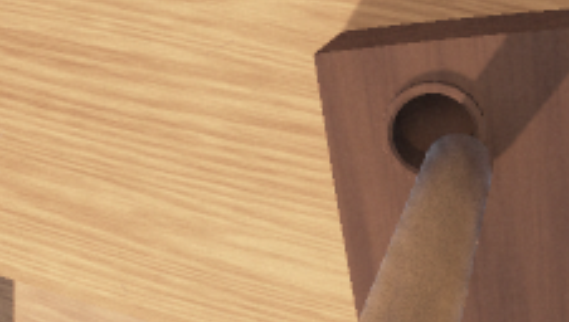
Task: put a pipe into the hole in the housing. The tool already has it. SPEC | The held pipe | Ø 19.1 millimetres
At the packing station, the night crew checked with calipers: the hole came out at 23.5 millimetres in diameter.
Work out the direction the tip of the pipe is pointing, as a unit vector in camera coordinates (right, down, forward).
[0.15, -0.45, 0.88]
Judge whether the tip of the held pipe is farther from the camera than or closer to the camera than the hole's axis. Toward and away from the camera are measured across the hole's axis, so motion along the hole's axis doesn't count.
Farther
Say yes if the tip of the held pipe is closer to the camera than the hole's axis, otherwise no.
No
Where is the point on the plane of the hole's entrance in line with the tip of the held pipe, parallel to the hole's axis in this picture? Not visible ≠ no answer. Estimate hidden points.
(459, 159)
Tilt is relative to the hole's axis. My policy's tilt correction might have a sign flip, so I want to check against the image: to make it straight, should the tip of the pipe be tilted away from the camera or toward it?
The tip should be tilted away from the camera.
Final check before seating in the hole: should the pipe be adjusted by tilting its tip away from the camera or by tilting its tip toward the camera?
It should be adjusted by tilting its tip 8° away from the camera.
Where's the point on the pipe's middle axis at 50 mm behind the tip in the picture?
(429, 260)
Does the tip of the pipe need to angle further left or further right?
Further left
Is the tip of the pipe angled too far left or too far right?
Too far right
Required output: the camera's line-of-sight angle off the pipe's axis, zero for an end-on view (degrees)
26°
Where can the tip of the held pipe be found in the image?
(459, 165)
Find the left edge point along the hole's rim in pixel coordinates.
(392, 127)
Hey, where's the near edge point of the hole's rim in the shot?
(439, 94)
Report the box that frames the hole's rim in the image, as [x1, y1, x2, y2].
[391, 93, 474, 173]
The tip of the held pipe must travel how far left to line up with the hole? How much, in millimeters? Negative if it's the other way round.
8.7
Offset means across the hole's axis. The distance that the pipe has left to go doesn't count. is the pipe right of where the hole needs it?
yes
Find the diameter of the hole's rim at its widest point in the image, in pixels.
83 px
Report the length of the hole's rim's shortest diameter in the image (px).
79 px
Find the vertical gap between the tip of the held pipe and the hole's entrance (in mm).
5.0 mm
